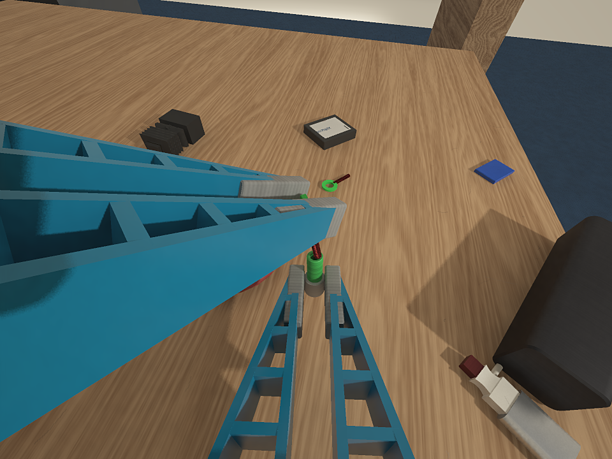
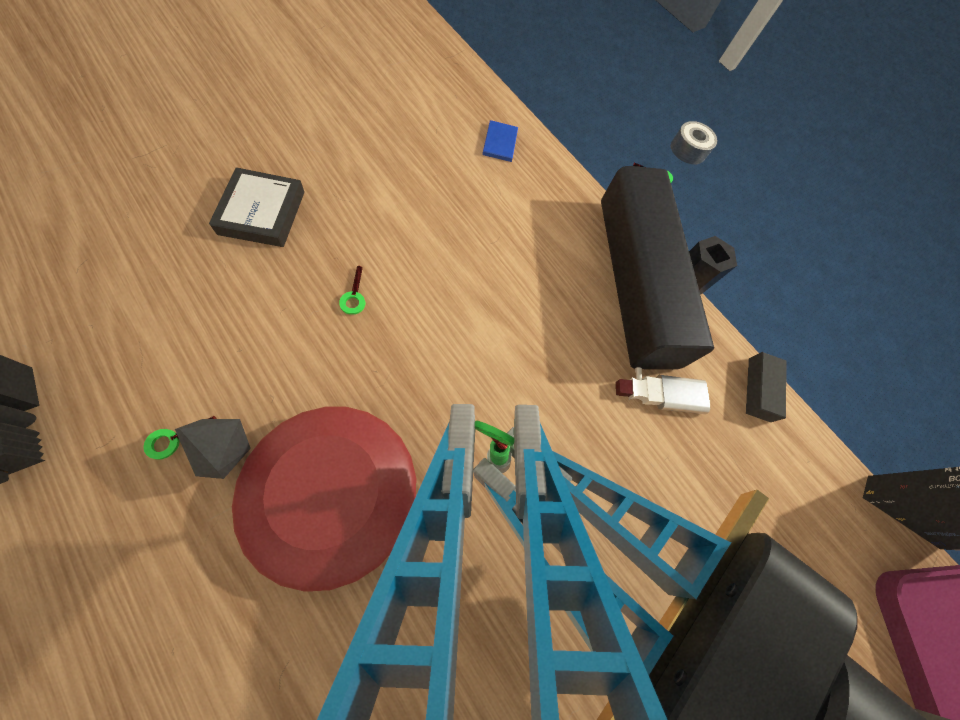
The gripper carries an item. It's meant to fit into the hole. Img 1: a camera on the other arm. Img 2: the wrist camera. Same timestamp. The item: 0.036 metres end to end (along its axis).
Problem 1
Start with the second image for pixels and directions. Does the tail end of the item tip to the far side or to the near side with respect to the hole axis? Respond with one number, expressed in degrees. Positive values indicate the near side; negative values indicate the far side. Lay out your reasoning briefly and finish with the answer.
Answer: Tip at (503, 444)
30 mm back along its center line: (493, 432)
If it were straight, that would be at (505, 422)
The difference has a component of 10.1 px to the near side
At about 2.72 px/mm, that's 10.1 / 2.72 = 3.7 mm
Its tail end leans asin(3.7 / 30) = 7° that way, so its tip points to the far side
Final answer: 7
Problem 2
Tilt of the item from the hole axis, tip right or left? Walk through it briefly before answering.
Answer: Tip at (503, 444)
30 mm back along its center line: (493, 432)
If it were straight, that would be at (505, 422)
The difference has a component of 11.4 px left
At about 2.82 px/mm, that's 11.4 / 2.82 = 4.0 mm
Its tail end leans asin(4.0 / 30) = 8° that way, so its tip points right
Final answer: Right
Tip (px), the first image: (317, 256)
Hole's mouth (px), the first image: (315, 255)
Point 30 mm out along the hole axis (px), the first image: (316, 208)
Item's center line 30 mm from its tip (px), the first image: (306, 207)
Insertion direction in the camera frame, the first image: [0.01, 0.75, 0.66]
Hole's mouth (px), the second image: (499, 446)
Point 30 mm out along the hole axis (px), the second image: (500, 424)
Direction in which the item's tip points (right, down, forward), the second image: [0.17, 0.34, 0.92]
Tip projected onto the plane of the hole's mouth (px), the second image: (503, 445)
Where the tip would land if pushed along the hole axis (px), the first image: (317, 256)
